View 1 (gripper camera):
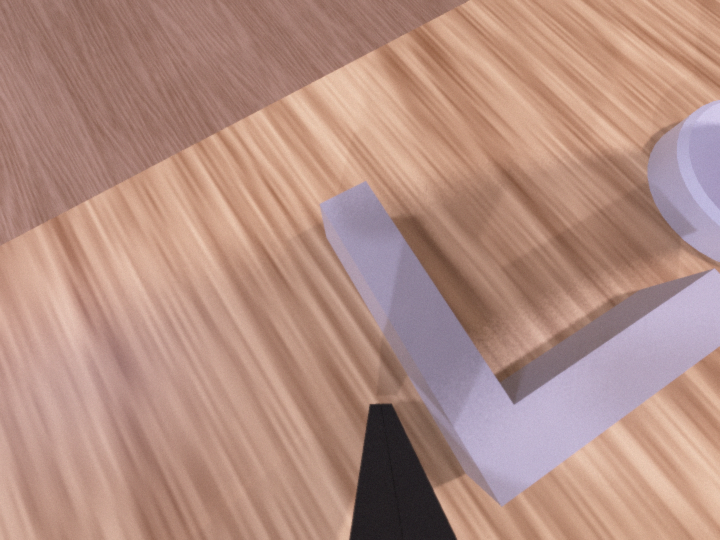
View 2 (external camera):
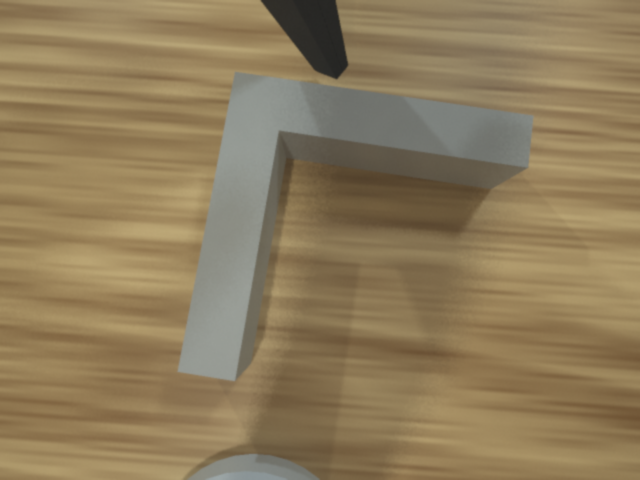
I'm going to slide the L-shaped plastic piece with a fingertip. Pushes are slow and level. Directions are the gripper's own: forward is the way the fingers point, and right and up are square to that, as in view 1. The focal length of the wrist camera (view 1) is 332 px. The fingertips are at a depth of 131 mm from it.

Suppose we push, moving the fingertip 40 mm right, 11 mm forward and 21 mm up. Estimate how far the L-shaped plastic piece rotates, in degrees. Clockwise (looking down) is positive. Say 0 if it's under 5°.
0

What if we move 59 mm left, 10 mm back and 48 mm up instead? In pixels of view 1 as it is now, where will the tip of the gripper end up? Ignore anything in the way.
(208, 309)

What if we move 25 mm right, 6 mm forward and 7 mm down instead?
(438, 422)

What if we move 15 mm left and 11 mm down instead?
(342, 441)

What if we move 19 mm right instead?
(428, 416)
